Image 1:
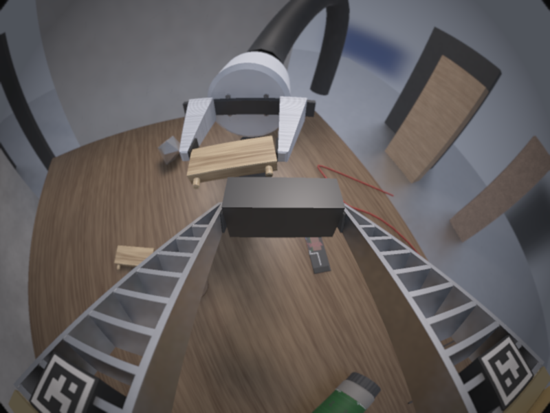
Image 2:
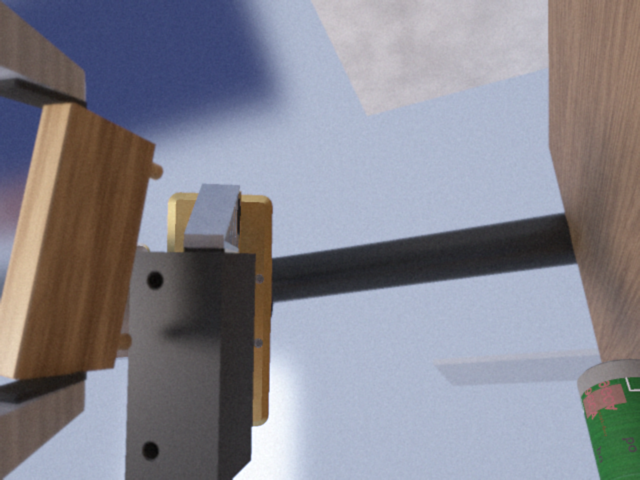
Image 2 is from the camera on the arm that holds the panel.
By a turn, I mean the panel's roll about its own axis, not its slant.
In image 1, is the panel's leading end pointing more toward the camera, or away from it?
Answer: toward
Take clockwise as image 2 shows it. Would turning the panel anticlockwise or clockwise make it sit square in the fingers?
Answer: anticlockwise
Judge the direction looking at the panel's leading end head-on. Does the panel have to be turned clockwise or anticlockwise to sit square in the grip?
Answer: clockwise
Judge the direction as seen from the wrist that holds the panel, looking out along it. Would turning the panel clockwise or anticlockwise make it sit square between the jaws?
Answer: anticlockwise
